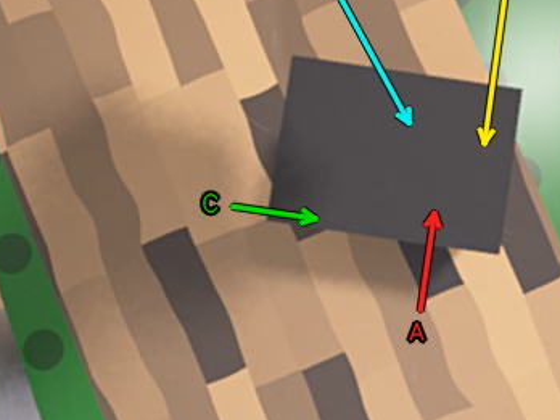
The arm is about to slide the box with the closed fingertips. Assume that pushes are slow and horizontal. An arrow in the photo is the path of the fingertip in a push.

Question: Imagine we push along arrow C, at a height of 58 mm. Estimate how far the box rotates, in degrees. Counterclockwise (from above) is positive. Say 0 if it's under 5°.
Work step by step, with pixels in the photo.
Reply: The push goes from (233, 206) to (315, 218).
In the photo, it goes mostly right.
The center of mass is at (395, 164).
The push's line passes below the center of mass.
Pushing right, below the center of mass, turns it counterclockwise.
Answer: 22
